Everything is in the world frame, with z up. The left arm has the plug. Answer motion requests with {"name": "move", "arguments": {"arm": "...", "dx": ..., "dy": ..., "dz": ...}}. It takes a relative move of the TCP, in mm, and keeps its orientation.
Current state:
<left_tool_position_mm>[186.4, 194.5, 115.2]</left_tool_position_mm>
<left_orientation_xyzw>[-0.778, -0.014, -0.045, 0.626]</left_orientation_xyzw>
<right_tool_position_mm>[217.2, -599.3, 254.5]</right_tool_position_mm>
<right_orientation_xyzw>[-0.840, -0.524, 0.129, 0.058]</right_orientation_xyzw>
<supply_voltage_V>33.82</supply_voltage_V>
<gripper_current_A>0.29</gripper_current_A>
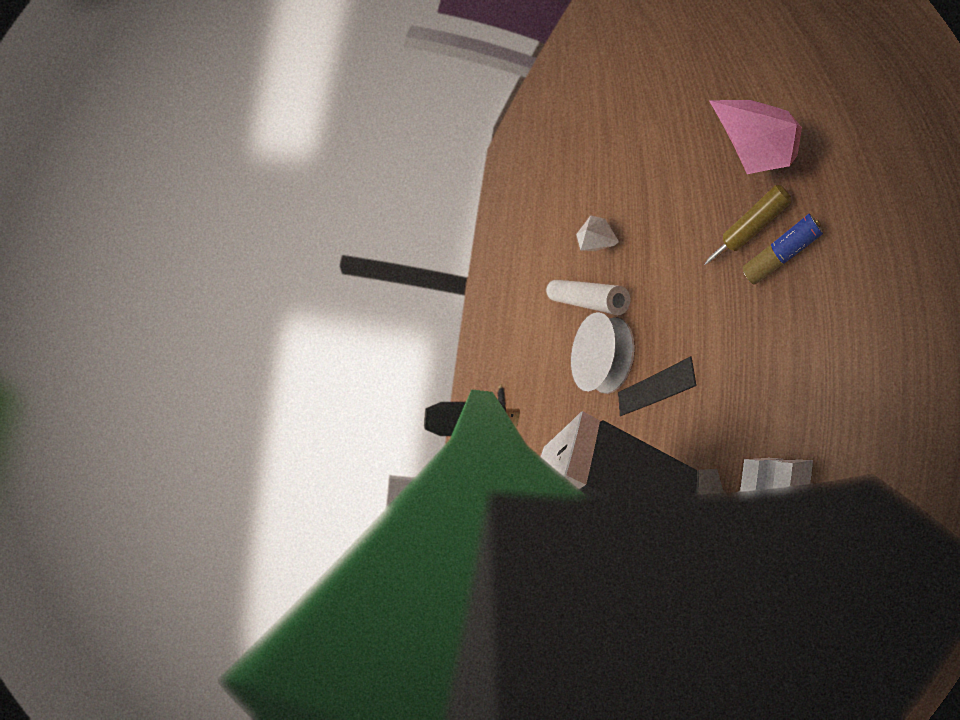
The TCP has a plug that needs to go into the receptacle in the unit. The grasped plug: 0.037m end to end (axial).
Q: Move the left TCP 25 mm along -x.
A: {"name": "move", "arguments": {"arm": "left", "dx": -25.0, "dy": 0.0, "dz": 0.0}}
